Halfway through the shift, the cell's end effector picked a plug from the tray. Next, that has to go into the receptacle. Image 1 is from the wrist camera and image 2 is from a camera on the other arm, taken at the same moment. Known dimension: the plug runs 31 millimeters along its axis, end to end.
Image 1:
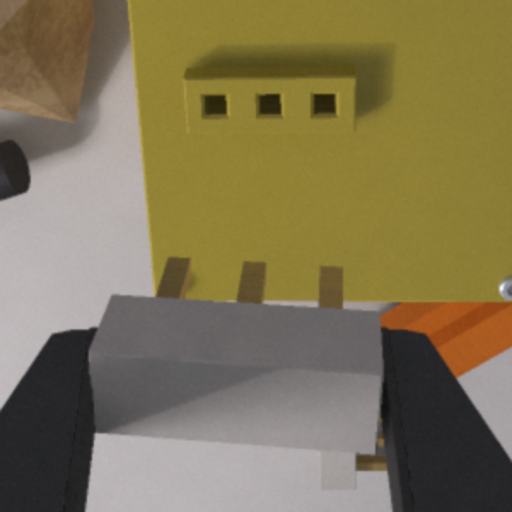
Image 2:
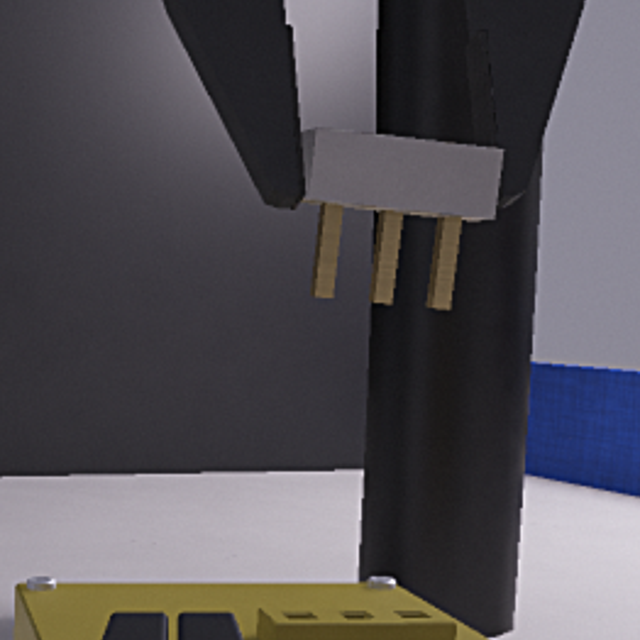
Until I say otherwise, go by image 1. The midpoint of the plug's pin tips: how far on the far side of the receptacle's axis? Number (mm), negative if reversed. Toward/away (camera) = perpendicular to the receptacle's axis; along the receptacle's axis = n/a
0

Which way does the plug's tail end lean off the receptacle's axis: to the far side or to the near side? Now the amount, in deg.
3 deg to the near side
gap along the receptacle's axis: 63 mm
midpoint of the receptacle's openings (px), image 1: (270, 105)
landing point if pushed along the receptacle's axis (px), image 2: (361, 615)

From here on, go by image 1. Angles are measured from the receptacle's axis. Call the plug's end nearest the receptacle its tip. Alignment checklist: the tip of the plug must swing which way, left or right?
left
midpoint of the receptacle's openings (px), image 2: (356, 614)
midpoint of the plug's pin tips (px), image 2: (380, 302)
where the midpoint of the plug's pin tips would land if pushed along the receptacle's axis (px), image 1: (266, 103)
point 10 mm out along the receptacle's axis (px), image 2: (359, 566)
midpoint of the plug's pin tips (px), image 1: (254, 271)
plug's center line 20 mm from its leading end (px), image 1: (242, 350)
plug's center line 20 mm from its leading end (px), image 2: (392, 199)

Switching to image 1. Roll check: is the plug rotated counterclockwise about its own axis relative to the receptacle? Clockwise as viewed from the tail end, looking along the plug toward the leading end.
no

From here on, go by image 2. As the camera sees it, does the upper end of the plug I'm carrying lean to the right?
Yes

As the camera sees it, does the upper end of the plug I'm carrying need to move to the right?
No
